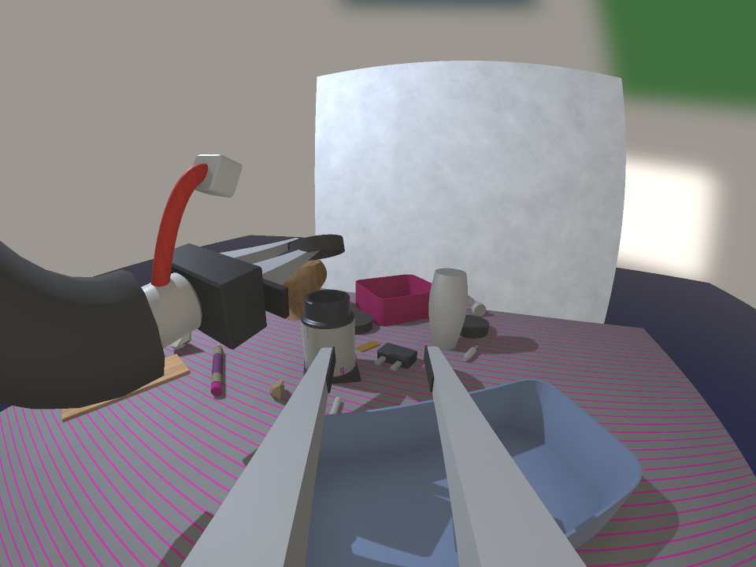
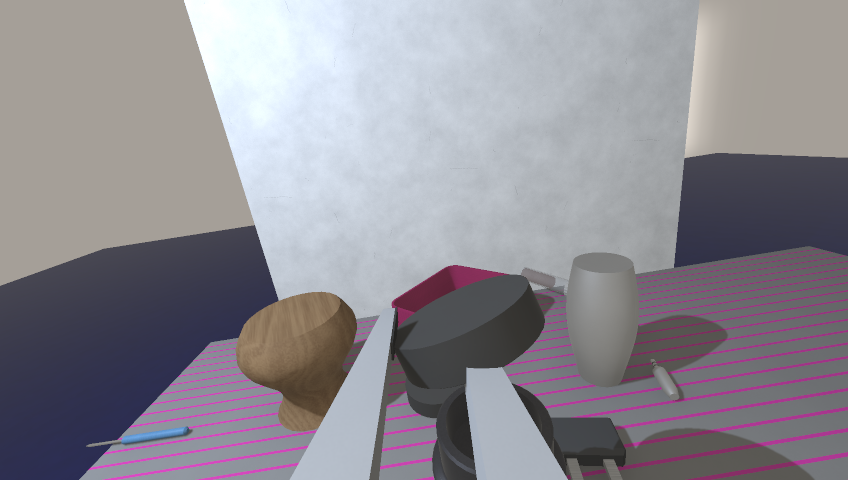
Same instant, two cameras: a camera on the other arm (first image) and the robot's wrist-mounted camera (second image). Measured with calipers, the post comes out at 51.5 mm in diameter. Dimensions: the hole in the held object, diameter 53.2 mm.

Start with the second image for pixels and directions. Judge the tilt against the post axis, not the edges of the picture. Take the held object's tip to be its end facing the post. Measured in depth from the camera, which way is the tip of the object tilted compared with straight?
Toward the camera
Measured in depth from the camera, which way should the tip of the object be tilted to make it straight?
Away from the camera
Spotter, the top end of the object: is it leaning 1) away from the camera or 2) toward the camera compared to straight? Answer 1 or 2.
1
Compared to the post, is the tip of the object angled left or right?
Right.
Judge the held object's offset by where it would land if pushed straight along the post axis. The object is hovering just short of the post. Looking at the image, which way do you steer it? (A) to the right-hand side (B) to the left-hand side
A
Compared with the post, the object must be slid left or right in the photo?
Right
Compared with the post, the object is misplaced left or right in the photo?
Left
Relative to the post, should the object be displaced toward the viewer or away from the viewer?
Away from the viewer
